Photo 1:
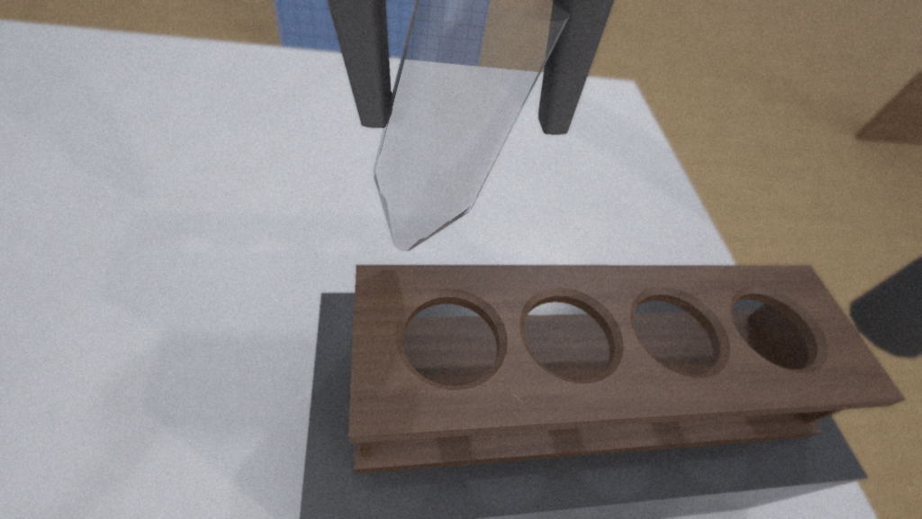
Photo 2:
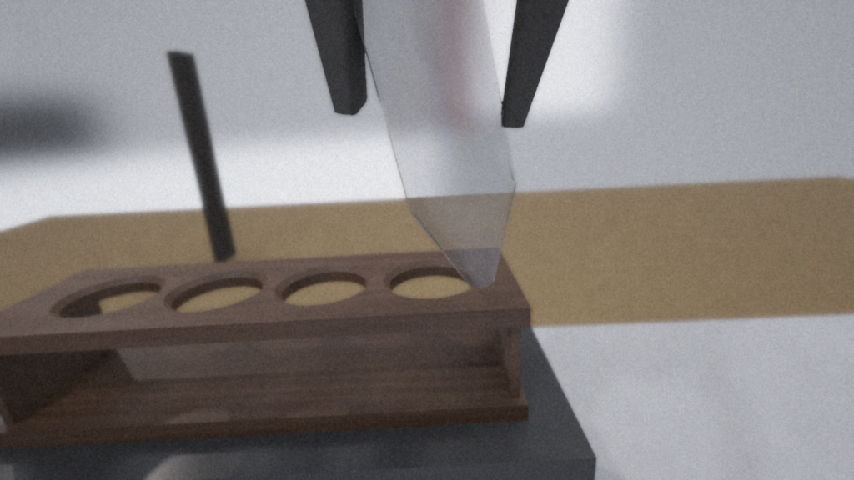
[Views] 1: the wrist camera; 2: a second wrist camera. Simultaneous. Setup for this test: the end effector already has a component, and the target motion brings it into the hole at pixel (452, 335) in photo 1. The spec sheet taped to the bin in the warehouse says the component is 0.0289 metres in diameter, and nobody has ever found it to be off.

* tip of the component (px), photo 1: (403, 242)
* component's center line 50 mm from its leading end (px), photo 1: (454, 105)
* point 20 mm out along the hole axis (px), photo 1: (462, 299)
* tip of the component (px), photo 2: (481, 281)
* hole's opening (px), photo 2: (430, 277)
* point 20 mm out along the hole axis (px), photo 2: (427, 223)
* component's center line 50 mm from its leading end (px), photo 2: (440, 102)
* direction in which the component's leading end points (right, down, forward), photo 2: [0.24, 0.91, 0.33]
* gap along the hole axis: 10 mm
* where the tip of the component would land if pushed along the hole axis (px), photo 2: (481, 312)
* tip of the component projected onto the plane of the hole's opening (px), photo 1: (402, 261)
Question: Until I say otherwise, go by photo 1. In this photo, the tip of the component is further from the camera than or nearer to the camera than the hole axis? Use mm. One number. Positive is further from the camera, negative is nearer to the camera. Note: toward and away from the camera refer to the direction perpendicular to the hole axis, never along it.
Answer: 24
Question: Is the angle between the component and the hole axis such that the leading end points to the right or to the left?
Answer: left
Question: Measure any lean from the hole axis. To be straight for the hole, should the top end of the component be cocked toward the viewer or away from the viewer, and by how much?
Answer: Toward the viewer, 3.3°
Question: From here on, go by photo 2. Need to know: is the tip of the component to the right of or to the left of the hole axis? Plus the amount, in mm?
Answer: right, 16 mm
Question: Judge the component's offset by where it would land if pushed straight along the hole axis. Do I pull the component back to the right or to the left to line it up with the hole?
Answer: left
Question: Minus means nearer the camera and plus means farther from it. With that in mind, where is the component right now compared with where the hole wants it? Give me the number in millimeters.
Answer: -27 mm
